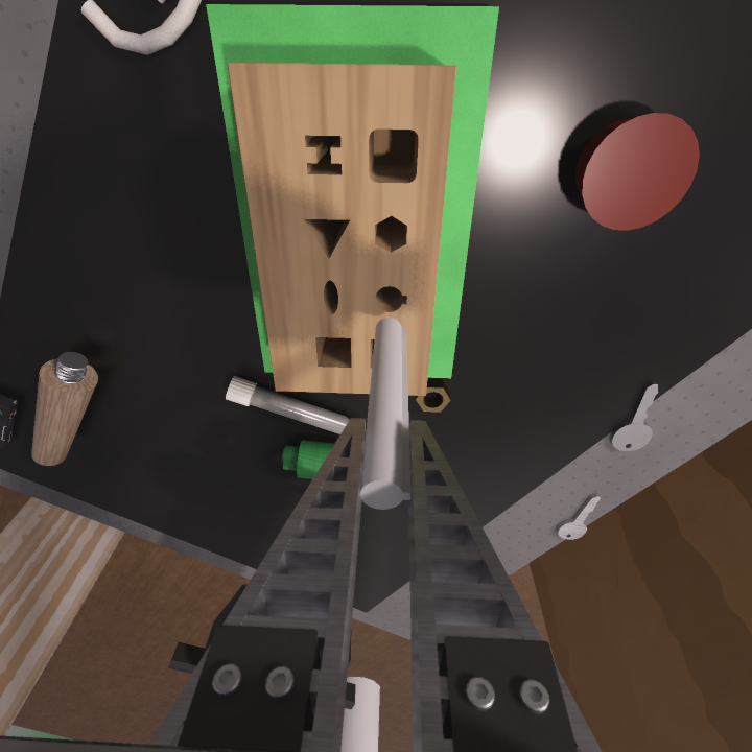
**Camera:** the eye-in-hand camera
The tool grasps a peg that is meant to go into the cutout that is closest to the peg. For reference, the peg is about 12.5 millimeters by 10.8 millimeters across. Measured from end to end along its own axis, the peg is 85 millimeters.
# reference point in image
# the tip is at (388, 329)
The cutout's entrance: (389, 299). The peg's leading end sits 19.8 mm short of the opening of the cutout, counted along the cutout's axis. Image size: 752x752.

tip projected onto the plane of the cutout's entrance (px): (389, 307)
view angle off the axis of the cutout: 25°
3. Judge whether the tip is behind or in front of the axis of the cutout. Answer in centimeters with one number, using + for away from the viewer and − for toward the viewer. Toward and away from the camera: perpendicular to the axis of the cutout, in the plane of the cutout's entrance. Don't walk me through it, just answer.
0.40
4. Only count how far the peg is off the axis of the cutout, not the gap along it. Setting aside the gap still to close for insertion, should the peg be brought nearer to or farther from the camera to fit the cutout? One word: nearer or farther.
nearer
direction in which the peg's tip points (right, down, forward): [0.04, -0.57, 0.82]
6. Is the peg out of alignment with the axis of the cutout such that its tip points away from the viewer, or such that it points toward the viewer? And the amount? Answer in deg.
0°
